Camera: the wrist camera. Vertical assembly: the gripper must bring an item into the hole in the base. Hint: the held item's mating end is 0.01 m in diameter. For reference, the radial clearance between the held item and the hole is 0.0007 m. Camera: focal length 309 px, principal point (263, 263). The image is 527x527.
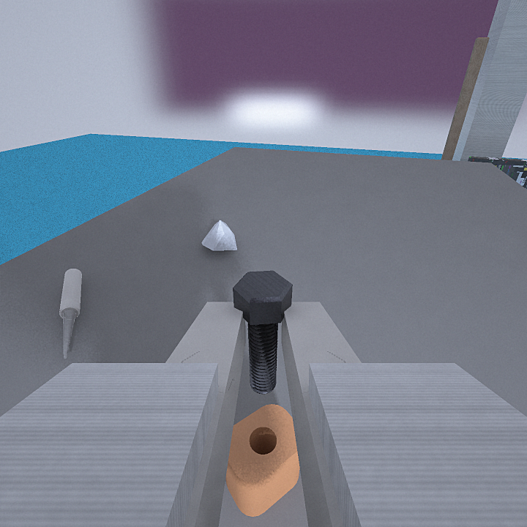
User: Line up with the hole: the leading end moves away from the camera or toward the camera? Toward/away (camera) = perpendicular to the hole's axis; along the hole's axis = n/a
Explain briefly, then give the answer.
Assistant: Leading end at (263, 383), hole at (263, 440)
Gap along the axis ≈ 30.4 mm
Pushed straight in, it lands at (263, 430)
Its miss has a component of 9.9 px away from the camera
Scale that way ≈ 2.38 px/mm
Offset = 9.9 / 2.38 = 4.2 mm
So: toward
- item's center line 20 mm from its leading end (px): (263, 344)
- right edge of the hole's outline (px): (276, 440)
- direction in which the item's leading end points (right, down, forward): [0.00, 0.86, 0.52]
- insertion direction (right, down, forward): [0.00, 0.86, 0.52]
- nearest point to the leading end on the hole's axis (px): (263, 393)
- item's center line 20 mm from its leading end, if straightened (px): (263, 344)
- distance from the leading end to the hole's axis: 4.2 mm
